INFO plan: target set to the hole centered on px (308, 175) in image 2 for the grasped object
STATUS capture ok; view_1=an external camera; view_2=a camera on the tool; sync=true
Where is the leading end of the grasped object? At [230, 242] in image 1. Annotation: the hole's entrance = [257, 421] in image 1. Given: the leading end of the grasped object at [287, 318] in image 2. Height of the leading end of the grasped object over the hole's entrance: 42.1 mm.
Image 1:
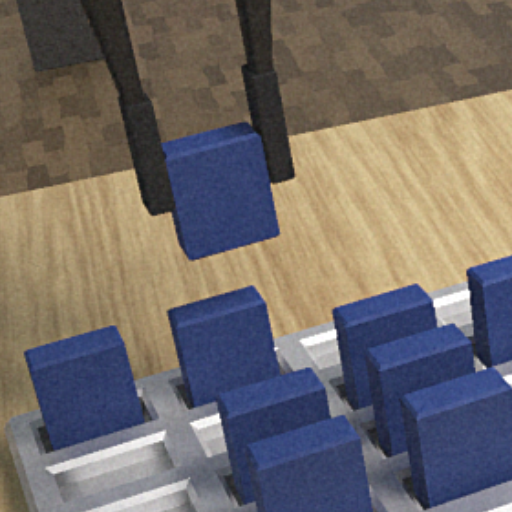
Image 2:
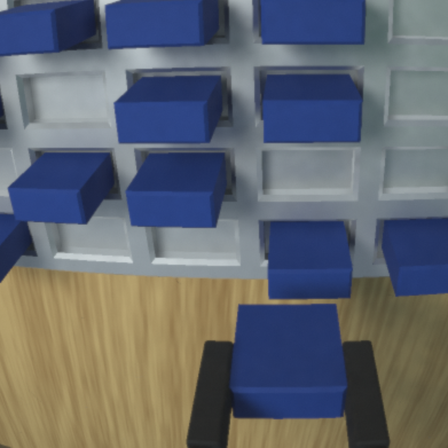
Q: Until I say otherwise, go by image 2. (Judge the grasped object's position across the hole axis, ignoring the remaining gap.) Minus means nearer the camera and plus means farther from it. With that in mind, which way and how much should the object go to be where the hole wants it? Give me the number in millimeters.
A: -22 mm

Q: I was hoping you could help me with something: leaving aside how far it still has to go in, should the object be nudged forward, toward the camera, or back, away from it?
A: forward

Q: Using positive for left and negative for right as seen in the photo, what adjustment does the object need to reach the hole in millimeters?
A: -7 mm

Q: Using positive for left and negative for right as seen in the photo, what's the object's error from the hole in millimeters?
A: +7 mm

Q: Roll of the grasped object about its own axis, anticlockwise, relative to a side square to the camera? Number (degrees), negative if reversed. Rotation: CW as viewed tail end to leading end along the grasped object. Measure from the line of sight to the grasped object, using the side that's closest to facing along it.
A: -0.4
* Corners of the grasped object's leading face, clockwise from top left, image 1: [183, 247], [266, 224], [276, 237], [192, 261]
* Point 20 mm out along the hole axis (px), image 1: [243, 357]
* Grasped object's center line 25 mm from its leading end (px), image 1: [210, 155]
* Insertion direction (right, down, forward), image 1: [0.11, 0.86, 0.51]
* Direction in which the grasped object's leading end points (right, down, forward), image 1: [0.12, 0.86, 0.49]
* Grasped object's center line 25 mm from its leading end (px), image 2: [288, 390]
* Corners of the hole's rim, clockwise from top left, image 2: [261, 152], [355, 151], [353, 196], [262, 197]
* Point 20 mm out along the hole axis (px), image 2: [310, 205]
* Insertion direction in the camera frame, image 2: [0.00, -0.36, 0.93]
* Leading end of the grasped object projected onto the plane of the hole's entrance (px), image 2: [287, 234]
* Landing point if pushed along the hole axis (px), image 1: [258, 377]

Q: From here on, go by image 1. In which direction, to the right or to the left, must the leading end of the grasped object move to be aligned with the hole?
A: Left

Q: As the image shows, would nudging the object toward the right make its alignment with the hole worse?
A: Yes
